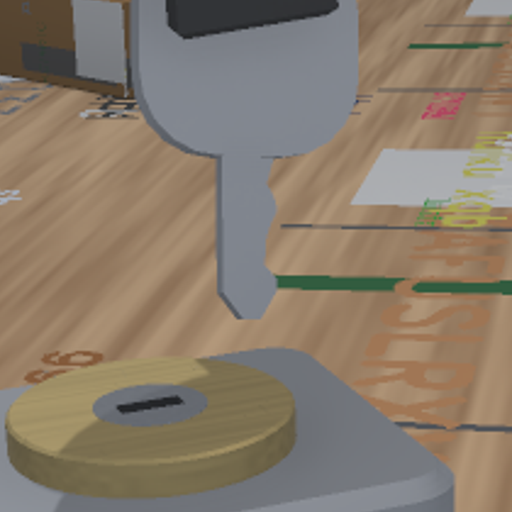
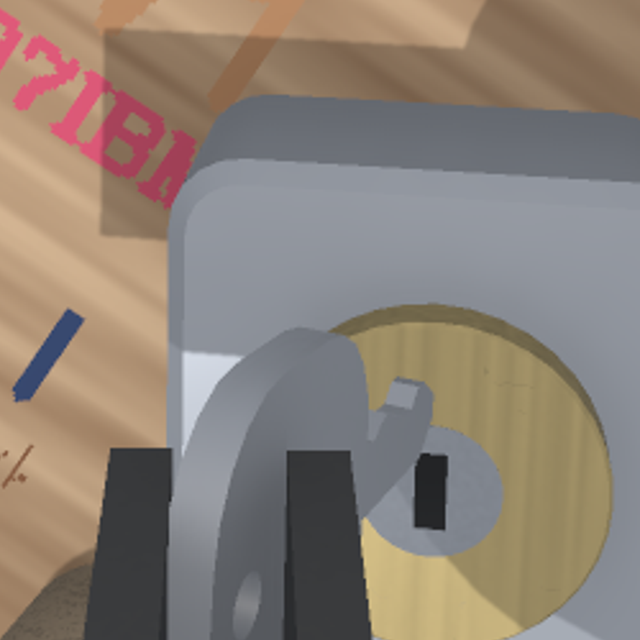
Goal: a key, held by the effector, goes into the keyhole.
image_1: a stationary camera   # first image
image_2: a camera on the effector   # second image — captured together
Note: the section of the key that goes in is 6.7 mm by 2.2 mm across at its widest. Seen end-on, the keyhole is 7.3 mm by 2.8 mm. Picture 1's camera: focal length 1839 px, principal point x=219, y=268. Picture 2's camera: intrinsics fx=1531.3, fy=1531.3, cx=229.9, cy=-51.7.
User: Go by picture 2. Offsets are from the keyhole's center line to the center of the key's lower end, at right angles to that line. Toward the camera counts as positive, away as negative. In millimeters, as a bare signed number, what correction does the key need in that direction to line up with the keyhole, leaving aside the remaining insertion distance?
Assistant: -12.3

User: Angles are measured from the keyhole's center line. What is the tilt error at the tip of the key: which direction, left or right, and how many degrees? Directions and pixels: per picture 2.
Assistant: Right, 17°

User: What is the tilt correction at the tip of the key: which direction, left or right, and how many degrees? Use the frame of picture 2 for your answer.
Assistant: Left, 17°

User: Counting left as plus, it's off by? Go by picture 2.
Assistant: 1.1 mm

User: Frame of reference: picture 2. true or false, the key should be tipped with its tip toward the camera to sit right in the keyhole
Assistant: true

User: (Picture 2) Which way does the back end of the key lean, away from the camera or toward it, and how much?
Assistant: Toward the camera, 8 degrees.
